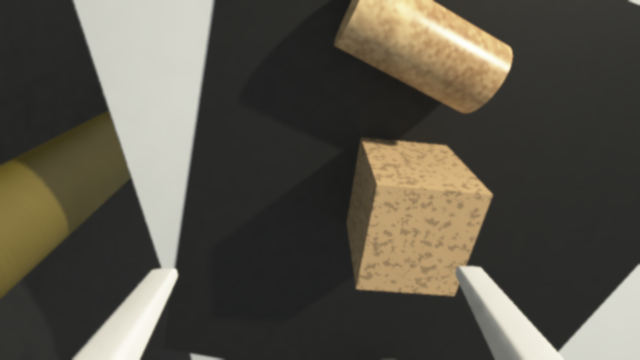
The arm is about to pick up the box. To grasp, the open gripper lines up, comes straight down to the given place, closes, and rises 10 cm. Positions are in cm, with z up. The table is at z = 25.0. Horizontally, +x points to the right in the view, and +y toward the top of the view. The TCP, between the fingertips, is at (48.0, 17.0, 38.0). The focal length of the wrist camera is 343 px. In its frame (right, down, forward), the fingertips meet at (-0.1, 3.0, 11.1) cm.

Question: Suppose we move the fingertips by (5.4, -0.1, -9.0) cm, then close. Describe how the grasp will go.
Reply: It slips out as the fingers close.

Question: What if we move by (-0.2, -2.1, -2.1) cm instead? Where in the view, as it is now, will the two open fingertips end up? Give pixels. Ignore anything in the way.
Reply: (200, 276) and (422, 275)

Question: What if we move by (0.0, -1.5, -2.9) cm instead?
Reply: (208, 251) and (424, 250)

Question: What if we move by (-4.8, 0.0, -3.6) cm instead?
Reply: (91, 213) and (309, 212)
